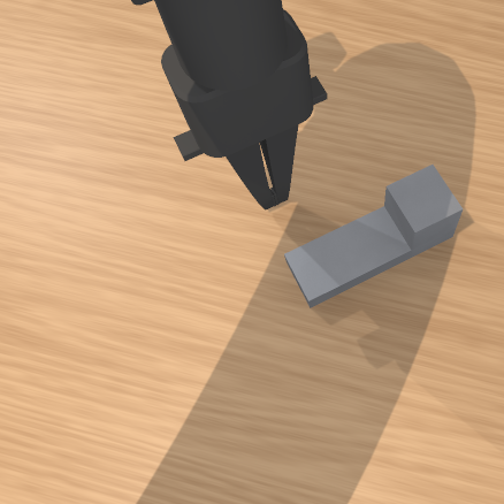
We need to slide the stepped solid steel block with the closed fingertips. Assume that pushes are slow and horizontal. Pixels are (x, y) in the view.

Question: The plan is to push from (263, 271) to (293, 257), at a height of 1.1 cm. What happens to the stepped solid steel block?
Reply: It slides along with almost no turn.
